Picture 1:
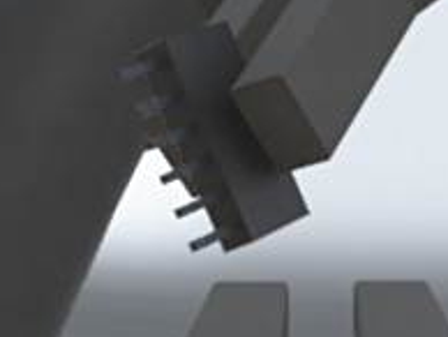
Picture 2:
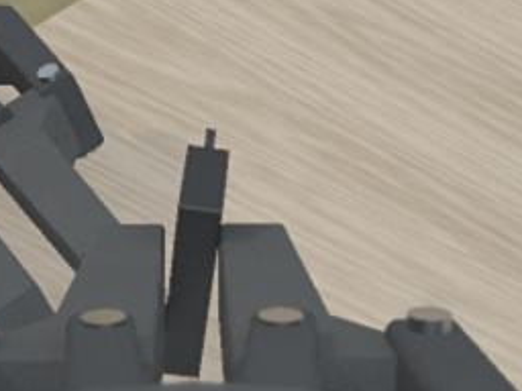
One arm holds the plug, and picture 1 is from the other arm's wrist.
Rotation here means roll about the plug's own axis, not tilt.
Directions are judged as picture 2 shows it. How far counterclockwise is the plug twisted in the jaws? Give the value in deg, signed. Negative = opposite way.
-6

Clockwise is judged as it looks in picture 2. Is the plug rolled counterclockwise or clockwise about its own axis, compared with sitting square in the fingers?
clockwise

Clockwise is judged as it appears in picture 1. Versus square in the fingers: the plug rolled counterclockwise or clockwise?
counterclockwise
